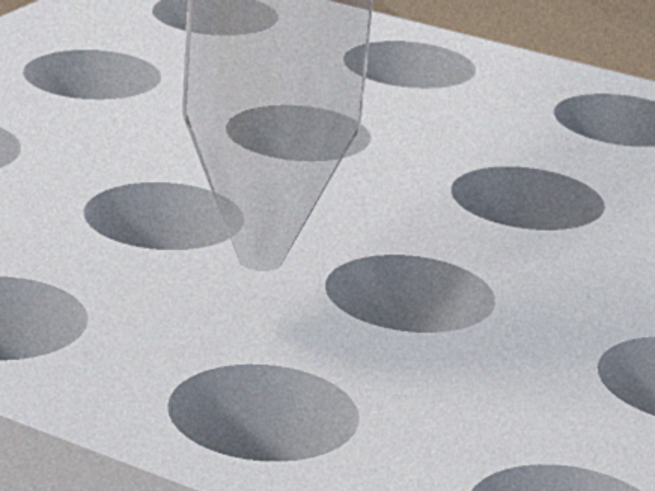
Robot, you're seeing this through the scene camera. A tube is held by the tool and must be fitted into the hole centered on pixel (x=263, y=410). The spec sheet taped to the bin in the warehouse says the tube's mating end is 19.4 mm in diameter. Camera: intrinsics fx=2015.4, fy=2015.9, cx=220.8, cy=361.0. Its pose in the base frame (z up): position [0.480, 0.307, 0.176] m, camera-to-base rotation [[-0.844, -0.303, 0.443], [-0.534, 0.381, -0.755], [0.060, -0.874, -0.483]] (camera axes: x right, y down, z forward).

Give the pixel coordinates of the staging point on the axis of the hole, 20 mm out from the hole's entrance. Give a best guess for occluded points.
(277, 241)

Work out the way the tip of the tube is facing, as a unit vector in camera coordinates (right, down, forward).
[-0.06, 0.87, 0.48]

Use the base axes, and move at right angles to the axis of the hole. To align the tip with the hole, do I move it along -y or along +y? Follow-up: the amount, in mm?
+y, 14.5 mm

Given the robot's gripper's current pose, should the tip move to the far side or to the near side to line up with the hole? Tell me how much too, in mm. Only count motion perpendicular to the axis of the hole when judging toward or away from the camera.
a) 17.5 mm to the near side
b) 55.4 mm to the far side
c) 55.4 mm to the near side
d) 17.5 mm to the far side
a

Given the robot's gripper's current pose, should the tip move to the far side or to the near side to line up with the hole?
near side

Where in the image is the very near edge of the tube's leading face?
(259, 271)

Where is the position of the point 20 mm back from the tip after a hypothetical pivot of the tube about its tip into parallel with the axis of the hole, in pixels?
(273, 94)

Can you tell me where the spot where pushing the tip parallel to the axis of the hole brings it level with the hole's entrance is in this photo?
(254, 333)

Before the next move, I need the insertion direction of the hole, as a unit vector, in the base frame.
[0.00, 0.00, -1.00]

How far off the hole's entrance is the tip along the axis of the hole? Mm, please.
9.1 mm

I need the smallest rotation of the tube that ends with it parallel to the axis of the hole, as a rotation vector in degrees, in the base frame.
[0, 0, 0]

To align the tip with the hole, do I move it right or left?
right

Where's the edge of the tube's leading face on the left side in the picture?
(238, 259)

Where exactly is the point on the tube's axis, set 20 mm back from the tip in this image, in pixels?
(273, 94)

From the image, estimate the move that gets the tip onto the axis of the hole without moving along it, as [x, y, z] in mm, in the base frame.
[-9.9, 14.5, 0.0]

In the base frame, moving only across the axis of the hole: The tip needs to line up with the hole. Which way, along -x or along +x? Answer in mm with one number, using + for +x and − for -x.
-9.9

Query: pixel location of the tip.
(260, 261)

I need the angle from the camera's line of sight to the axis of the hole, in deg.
59.8 degrees

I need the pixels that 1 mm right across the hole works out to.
9.4
